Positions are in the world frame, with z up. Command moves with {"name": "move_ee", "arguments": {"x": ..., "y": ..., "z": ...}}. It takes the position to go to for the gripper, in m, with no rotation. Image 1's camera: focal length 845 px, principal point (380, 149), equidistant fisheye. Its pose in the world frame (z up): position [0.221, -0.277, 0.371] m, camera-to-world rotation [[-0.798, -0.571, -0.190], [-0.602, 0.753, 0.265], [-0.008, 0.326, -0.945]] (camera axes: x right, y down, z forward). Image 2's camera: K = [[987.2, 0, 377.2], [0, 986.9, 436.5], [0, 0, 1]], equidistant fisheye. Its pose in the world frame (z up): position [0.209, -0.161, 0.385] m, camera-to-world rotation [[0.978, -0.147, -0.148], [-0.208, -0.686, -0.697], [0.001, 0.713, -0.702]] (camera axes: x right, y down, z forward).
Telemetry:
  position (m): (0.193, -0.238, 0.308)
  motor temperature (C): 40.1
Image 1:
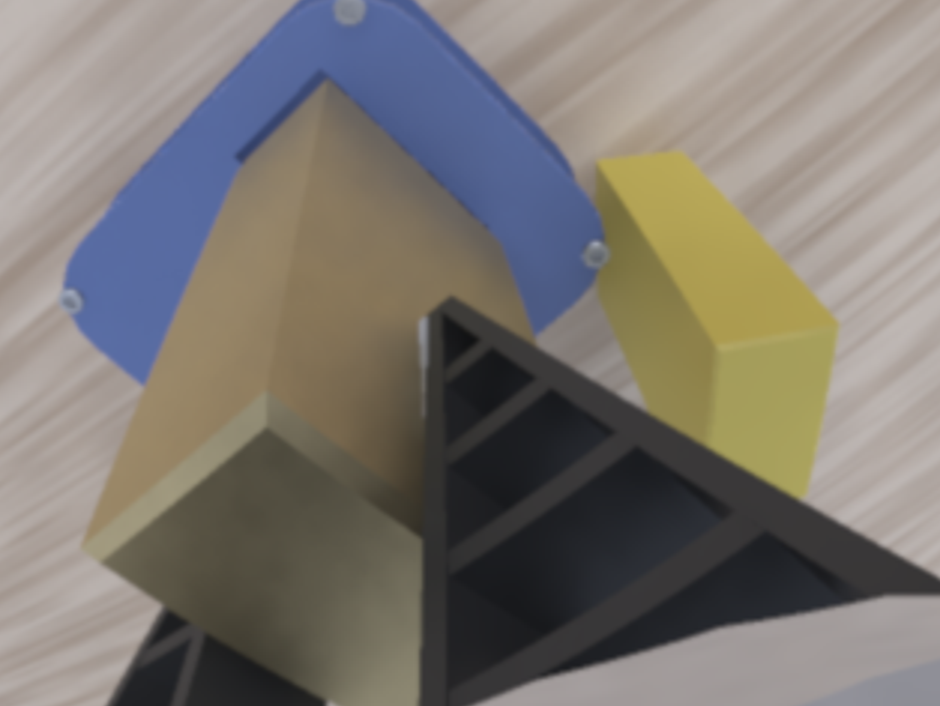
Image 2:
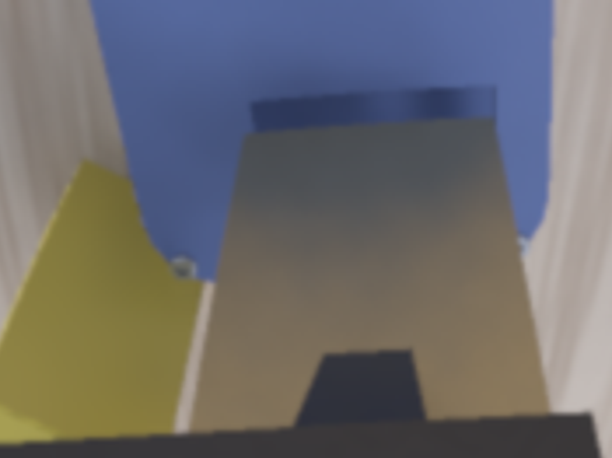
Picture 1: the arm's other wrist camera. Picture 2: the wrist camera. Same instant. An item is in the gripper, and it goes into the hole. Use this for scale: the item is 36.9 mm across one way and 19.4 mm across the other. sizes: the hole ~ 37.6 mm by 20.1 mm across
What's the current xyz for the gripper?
(0.193, -0.238, 0.308)

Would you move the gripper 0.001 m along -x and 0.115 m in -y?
{"name": "move_ee", "arguments": {"x": 0.192, "y": -0.353, "z": 0.308}}
